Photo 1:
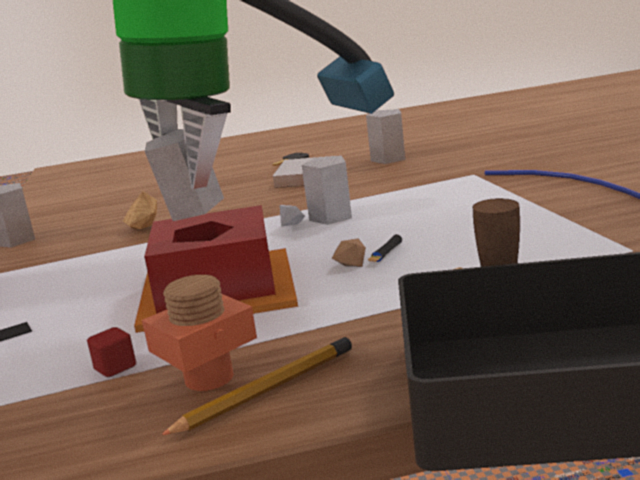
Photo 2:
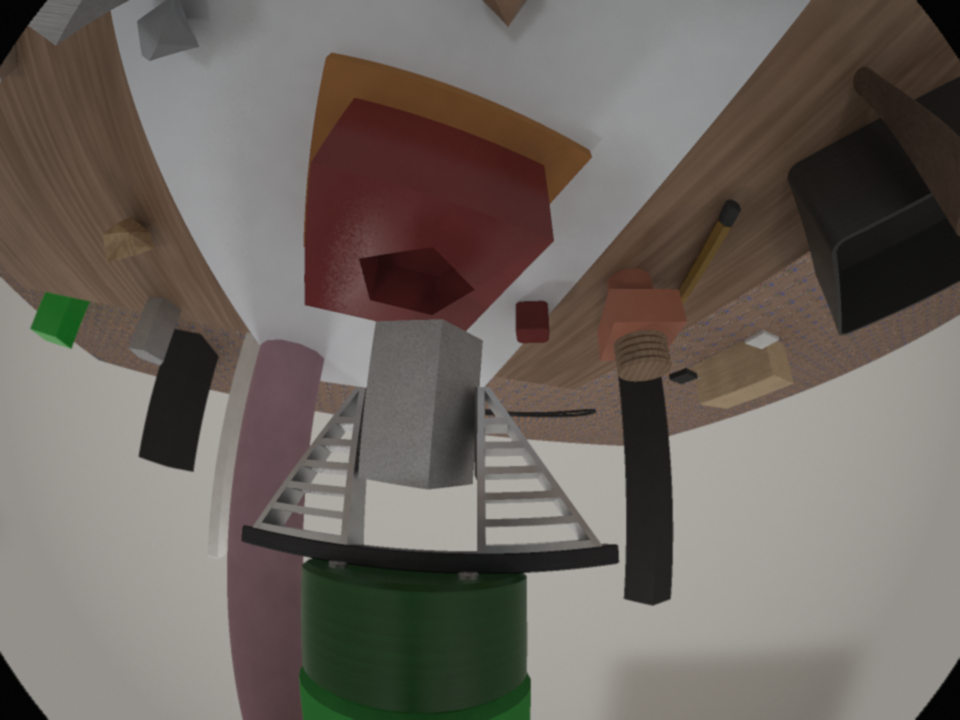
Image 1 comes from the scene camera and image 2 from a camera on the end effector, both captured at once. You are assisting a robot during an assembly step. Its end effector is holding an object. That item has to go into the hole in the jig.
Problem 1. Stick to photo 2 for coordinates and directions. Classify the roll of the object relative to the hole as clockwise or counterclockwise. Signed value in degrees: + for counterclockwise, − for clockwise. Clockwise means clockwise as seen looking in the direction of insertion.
1.9
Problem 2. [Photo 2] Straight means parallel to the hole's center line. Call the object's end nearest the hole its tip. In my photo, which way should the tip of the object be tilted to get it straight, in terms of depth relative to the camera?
Away from the camera
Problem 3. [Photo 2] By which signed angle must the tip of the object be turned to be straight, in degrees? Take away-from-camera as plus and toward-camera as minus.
+10.4°
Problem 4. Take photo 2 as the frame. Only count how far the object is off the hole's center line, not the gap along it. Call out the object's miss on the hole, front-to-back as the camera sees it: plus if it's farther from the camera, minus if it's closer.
+1.2 mm
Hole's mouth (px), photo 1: (200, 232)
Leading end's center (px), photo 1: (195, 207)
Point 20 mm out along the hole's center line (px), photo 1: (195, 203)
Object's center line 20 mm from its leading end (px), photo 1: (185, 180)
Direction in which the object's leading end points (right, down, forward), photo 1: [0.29, 0.88, 0.39]
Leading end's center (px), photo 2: (426, 335)
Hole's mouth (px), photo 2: (413, 284)
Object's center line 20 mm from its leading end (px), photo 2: (420, 392)
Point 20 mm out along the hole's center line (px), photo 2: (405, 332)
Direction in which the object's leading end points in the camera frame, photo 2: [0.07, -0.97, 0.22]
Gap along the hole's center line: 19.6 mm
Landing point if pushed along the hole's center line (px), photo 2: (432, 288)
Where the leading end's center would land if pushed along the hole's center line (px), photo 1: (201, 235)
